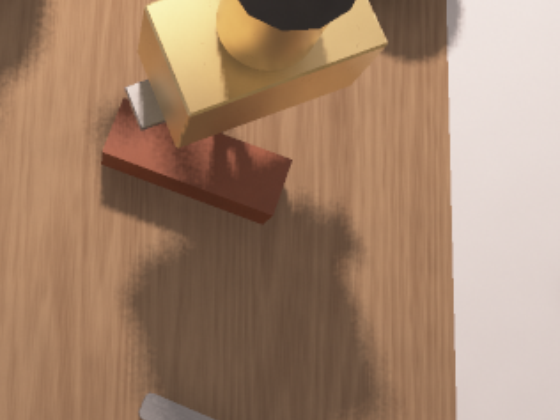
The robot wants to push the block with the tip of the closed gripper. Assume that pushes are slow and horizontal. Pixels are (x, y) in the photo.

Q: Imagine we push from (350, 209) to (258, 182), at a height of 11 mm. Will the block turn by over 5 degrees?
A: No.
